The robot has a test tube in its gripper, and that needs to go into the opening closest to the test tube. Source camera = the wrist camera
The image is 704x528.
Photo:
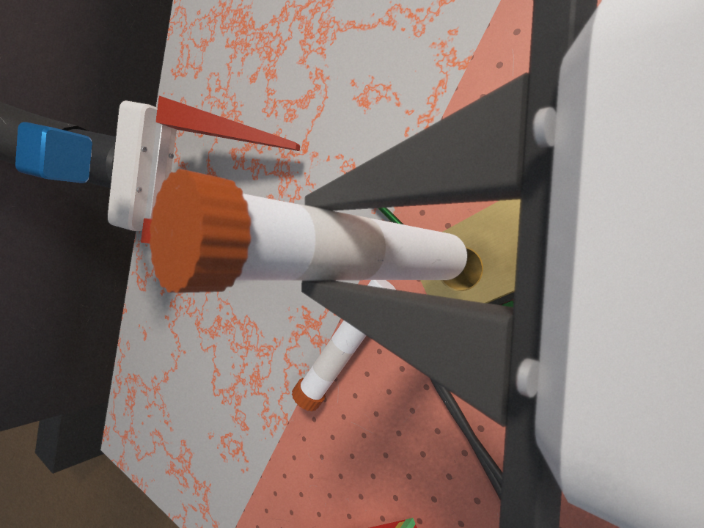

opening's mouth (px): (459, 268)
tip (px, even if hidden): (445, 256)
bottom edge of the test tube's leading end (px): (445, 277)
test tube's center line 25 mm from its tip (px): (413, 253)
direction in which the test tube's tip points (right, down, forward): [0.67, 0.03, 0.74]
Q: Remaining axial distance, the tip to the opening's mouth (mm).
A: Unclear from nearly end-on: roughly 18 to 37 mm. A look from the side would help.
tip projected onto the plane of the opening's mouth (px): (460, 258)
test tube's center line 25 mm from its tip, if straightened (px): (426, 254)
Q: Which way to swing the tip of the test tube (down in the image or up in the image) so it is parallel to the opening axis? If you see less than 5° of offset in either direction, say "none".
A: none
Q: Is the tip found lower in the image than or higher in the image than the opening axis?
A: higher
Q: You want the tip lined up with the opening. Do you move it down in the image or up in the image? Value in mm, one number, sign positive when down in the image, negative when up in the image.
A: 5
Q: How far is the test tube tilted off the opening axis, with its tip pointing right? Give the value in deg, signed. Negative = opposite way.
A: 11
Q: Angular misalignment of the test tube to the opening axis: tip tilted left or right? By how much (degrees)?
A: 11° right
